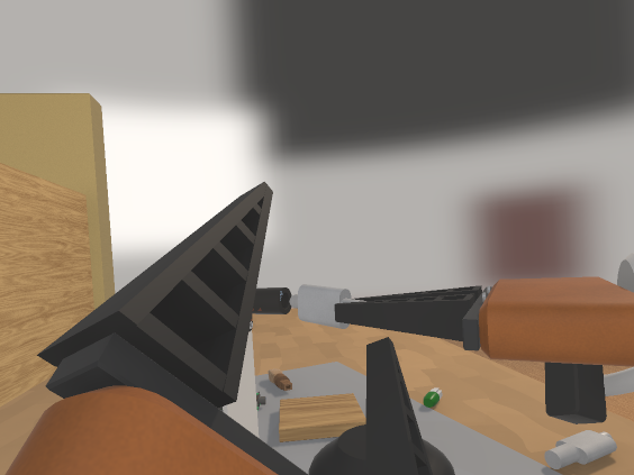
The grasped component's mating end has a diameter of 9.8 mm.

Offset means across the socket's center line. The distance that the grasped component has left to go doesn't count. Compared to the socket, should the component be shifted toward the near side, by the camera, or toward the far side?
Toward the near side, 3.6 mm.

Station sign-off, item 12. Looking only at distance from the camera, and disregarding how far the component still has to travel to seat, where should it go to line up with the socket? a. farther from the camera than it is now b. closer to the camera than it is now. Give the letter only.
b

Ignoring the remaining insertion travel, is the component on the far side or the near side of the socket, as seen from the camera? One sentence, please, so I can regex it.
It is on the far side.

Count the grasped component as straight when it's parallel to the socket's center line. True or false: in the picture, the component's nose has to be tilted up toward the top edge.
False

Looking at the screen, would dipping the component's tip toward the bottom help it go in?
Yes

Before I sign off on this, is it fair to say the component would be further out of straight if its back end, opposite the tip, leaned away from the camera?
No

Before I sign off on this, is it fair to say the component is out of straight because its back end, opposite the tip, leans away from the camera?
No

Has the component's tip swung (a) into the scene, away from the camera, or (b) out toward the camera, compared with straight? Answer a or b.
a
